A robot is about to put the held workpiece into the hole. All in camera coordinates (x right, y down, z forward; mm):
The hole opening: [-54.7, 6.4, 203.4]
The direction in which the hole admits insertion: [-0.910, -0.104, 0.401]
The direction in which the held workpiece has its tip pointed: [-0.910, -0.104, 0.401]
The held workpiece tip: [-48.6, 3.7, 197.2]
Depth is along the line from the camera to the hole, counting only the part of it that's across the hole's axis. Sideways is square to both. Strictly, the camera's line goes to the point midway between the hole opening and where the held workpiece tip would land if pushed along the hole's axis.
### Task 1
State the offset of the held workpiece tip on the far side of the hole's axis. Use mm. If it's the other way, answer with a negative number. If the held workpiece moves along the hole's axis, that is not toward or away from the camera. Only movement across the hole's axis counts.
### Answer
-4
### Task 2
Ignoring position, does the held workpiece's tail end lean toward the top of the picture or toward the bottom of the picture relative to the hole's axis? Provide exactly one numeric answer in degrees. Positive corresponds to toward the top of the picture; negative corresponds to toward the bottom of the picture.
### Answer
0
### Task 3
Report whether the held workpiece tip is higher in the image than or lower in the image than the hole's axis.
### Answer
higher
